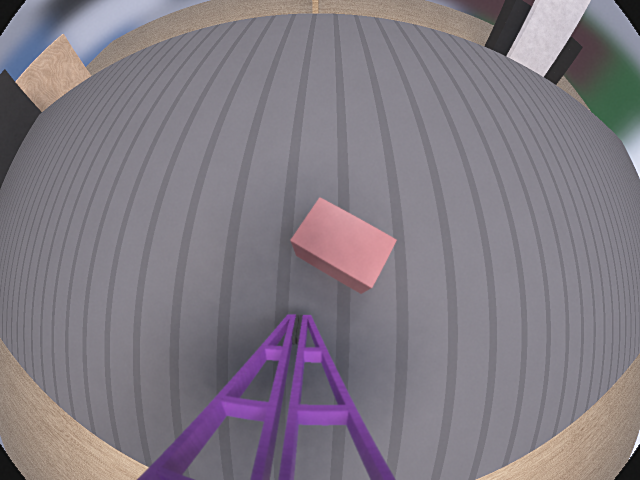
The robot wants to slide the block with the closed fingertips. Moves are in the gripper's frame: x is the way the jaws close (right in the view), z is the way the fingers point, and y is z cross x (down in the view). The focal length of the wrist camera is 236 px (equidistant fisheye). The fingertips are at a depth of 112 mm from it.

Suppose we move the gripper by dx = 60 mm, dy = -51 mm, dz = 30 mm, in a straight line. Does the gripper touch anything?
Yes

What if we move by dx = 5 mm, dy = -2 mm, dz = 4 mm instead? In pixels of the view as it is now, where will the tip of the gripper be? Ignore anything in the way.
(310, 312)
